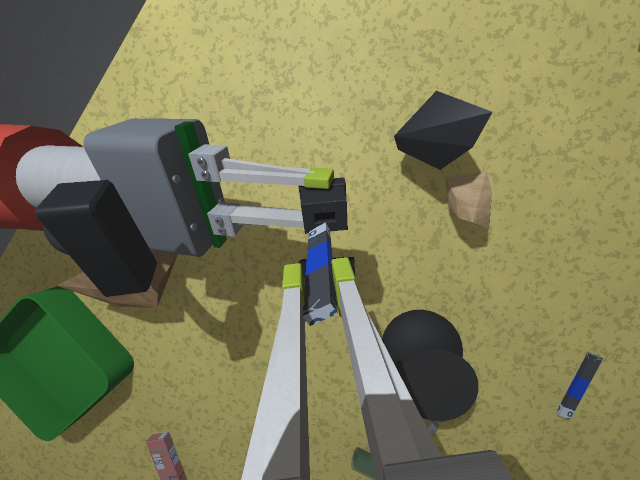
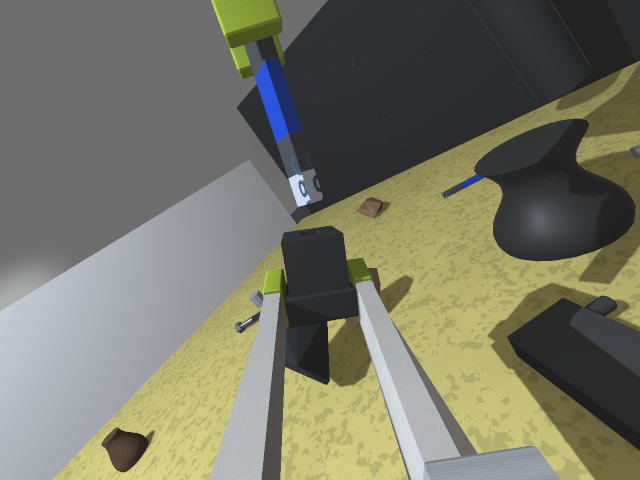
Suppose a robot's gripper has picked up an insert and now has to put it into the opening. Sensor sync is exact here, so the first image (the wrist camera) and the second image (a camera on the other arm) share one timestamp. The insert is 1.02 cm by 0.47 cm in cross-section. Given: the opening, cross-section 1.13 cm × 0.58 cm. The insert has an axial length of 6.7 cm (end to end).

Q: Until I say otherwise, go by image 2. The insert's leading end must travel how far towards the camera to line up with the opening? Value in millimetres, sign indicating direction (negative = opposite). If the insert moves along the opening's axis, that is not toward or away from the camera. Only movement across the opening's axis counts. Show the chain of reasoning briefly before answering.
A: Image 2: tip at (310, 203), opening at (309, 232)
Image 1: tip at (319, 230), opening at (325, 217)
Let g be the gap along the axis, d the offset away from image 2's camera, and s the offset to the right in image 2
s ≈ 1.7 mm
In image 2 it looks 9.6 mm out along the axis: 0.99 g + 0.12 d = 9.6
In image 1 it looks -3.6 mm across the axis (right is positive): 1.0 d - 0.05 s = -3.6
Solving: g = 10.1 mm, d = -3.5 mm
Final answer: -3.5
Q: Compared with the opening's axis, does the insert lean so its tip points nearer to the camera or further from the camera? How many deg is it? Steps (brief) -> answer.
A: If it were straight, the insert would be seen about 89° from end-on
It's seen about 88° from end-on
Its tail end leans 89 - 88 = 1° nearer to the camera, so its tip points further from the camera
Final answer: 1° further
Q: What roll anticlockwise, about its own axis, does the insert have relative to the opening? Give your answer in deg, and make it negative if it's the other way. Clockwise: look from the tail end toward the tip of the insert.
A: 25
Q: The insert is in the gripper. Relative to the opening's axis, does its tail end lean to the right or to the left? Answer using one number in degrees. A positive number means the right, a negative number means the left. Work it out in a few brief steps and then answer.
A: Tip at (310, 203)
50 mm back along its center line: (258, 44)
If it were straight, that would be at (286, 40)
The difference has a component of 28.4 px to the left
At about 3.29 px/mm, that's 28.4 / 3.29 = 8.6 mm
Its tail end leans asin(8.6 / 50) = 10° that way, so its tip points to the right
Final answer: -10
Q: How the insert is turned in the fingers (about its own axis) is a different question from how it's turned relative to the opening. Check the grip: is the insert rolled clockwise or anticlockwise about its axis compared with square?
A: Anticlockwise
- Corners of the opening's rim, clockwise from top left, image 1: (314, 214), (334, 212), (335, 221), (315, 223)
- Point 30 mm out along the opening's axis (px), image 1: (327, 250)
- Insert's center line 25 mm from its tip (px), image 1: (319, 252)
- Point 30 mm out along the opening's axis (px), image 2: (296, 143)
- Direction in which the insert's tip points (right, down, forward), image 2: [0.31, 0.94, 0.17]
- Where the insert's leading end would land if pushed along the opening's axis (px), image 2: (314, 232)
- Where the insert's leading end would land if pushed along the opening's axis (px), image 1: (318, 220)
